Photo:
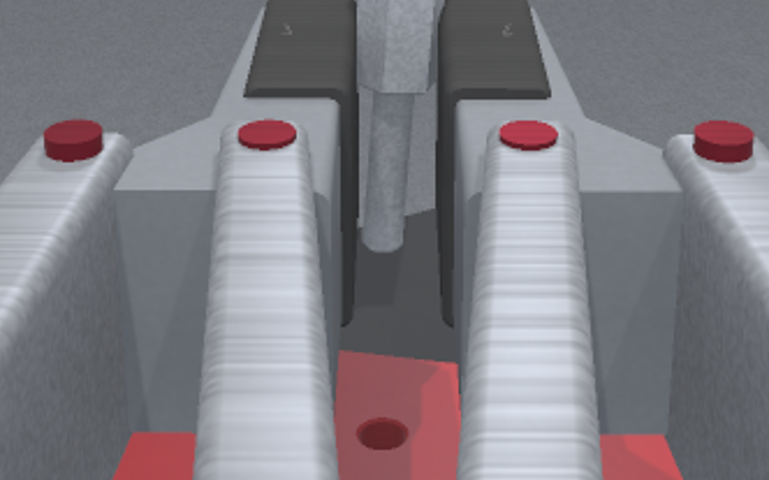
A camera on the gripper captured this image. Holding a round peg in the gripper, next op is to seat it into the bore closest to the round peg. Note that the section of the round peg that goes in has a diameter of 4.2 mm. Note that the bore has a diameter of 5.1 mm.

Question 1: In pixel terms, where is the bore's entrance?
(382,433)
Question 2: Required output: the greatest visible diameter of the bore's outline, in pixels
47
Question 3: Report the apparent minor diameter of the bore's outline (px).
29
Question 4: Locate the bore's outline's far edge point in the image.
(382,419)
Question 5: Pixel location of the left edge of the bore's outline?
(359,433)
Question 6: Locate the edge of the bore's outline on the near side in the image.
(382,448)
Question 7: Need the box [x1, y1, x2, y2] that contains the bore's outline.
[359, 419, 405, 448]
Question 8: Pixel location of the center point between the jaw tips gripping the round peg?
(397,104)
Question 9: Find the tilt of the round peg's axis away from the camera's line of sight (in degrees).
63.3
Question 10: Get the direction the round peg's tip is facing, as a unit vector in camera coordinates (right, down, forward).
[-0.07, 0.96, 0.27]
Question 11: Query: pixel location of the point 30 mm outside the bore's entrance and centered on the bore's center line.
(381,183)
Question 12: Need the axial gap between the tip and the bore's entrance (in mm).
21.9
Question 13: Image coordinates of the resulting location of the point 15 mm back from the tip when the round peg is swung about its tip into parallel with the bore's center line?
(381,114)
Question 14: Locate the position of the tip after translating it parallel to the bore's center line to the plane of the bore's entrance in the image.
(382,424)
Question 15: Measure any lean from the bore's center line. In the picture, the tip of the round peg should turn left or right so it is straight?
right
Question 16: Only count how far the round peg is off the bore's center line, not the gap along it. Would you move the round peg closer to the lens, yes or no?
Yes
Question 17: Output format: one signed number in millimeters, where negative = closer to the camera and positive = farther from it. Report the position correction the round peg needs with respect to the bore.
-1.6
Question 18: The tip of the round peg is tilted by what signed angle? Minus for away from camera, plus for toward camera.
+2.4°
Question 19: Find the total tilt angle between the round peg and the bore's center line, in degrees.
4.9
